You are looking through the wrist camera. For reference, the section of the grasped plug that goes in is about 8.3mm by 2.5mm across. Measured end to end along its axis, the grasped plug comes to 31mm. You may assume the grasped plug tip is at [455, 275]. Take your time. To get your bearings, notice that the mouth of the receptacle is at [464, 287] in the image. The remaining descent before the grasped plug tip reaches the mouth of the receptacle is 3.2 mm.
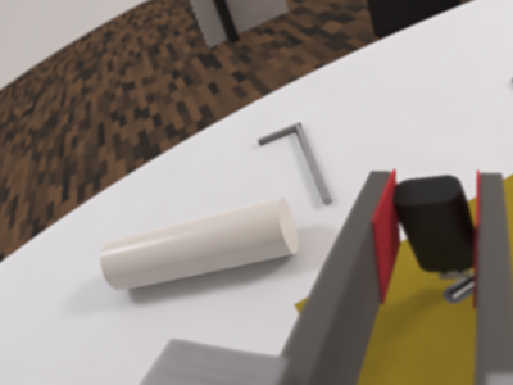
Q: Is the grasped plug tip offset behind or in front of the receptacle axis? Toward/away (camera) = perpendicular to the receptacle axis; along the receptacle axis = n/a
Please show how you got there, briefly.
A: Tip at [455, 275], receptacle at [464, 287]
Gap along the axis ≈ 3.2 mm
Pushed straight in, it lands at [456, 282]
Its miss has a component of 6.2 px away from the viewer
Scale that way ≈ 3.35 px/mm
Offset = 6.2 / 3.35 = 1.9 mm
=> Behind
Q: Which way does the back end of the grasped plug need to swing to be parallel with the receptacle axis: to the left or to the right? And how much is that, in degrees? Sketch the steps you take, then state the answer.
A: Tip at [455, 275]
30 mm back along its center line: [426, 192]
If it were straight, that would be at [440, 187]
The difference has a component of 14.8 px to the left
At about 5.16 px/mm, that's 14.8 / 5.16 = 2.9 mm
Its back end leans asin(2.9 / 30) = 6° that way, so its tip points to the right
=> Right, 6°
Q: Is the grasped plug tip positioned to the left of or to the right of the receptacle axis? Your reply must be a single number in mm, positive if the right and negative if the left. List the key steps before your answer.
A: Tip at [455, 275], receptacle at [464, 287]
Gap along the axis ≈ 3.2 mm
Pushed straight in, it lands at [456, 282]
Its miss has a component of 6.7 px to the left
Scale that way ≈ 4.07 px/mm
Offset = 6.7 / 4.07 = 1.6 mm
=> -1.6
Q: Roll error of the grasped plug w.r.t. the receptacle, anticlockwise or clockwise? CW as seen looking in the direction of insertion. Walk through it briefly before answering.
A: Across its tip, its midline runs from [438, 276] to [471, 274]
Matched to the receptacle, that would run from [441, 285] to [468, 265]
So it's rolled about 39° clockwise
=> Clockwise
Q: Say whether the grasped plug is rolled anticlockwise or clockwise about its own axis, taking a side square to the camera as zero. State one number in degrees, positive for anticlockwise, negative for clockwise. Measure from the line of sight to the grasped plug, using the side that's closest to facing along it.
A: -18
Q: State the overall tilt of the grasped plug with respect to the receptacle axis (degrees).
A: 6°
